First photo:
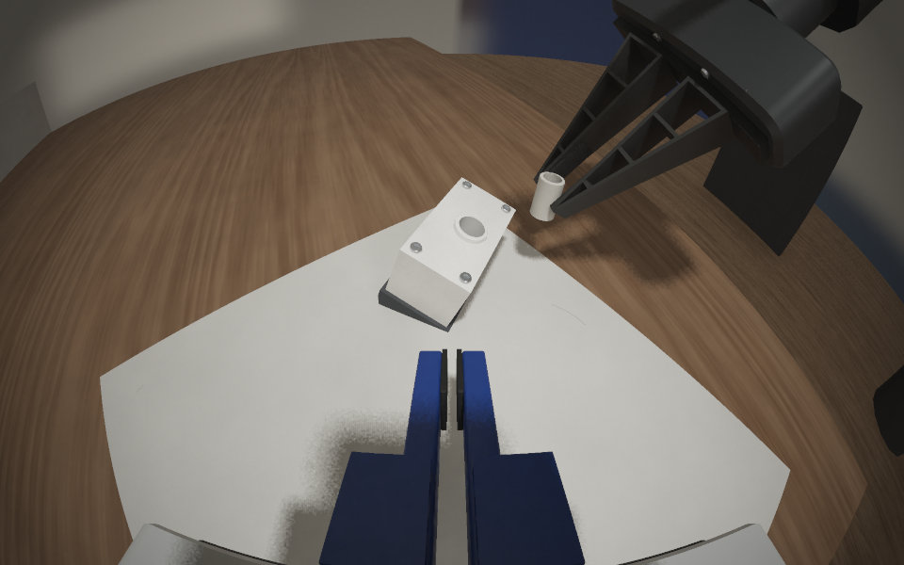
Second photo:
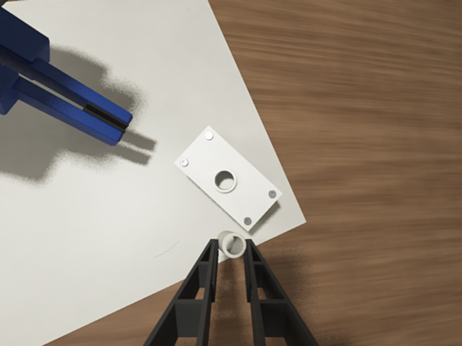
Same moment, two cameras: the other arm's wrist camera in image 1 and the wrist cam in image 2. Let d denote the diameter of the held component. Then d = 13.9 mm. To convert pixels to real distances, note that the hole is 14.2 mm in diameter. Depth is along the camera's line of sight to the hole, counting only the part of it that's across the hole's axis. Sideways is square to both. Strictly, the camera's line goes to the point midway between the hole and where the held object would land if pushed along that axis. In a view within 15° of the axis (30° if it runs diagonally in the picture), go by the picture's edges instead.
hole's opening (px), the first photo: (472, 226)
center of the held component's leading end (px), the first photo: (541, 213)
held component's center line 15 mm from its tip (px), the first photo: (548, 190)
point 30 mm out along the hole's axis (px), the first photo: (496, 183)
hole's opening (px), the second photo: (224, 180)
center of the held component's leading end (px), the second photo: (226, 241)
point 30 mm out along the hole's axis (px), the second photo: (222, 180)
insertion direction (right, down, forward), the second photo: [0.00, 0.03, 1.00]
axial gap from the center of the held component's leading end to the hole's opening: 10.4 mm
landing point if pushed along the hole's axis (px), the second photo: (226, 237)
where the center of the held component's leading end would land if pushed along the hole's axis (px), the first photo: (533, 226)
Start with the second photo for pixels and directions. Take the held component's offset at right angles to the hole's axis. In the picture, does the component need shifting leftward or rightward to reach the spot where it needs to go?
It needs shifting leftward.
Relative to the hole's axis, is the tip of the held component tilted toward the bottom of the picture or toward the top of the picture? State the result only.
down
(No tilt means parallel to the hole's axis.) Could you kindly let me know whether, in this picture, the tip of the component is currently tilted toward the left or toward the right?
The tip is tilted toward the left.
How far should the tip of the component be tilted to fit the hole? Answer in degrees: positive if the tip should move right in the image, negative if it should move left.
+12.9°
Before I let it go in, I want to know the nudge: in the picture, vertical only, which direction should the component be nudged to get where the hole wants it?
Up
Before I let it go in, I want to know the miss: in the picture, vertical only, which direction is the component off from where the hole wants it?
Down
